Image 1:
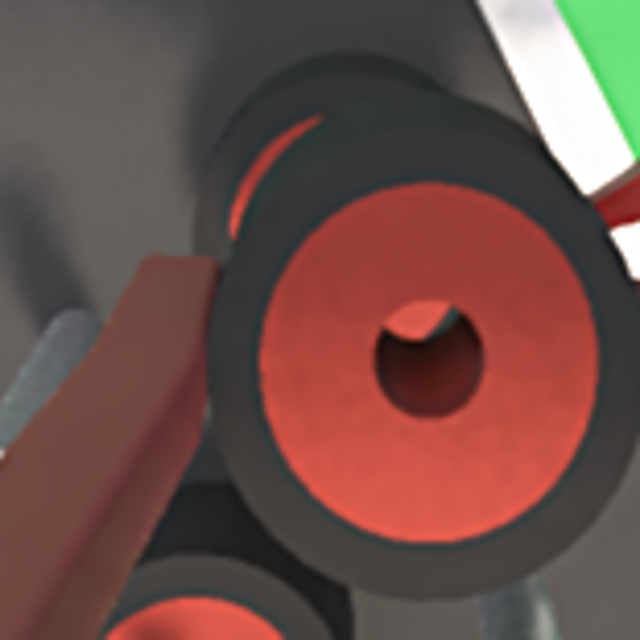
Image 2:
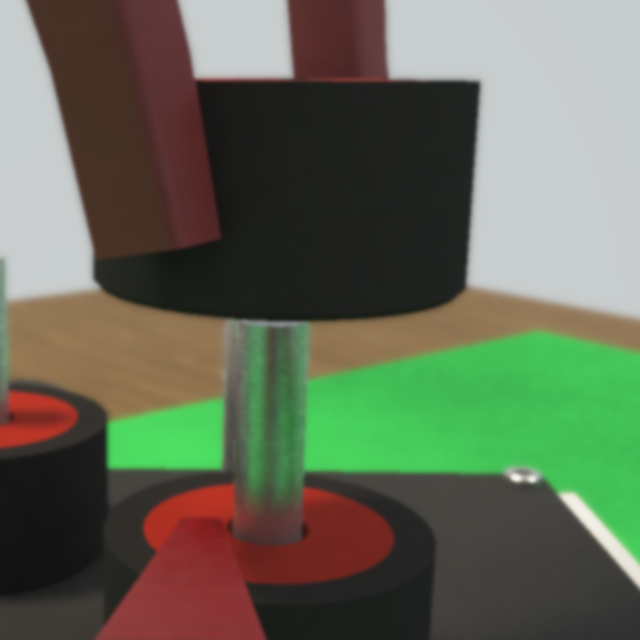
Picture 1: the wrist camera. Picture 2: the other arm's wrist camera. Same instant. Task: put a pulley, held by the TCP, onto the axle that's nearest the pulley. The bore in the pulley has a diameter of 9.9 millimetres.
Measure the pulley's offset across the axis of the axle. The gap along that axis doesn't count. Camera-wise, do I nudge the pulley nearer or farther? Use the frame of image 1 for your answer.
farther
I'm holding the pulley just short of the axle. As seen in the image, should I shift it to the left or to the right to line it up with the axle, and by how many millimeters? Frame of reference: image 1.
To the left, 7.0 mm
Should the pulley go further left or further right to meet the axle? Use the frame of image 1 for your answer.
left
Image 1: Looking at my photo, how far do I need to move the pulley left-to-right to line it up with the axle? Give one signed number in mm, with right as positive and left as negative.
-7.0 mm
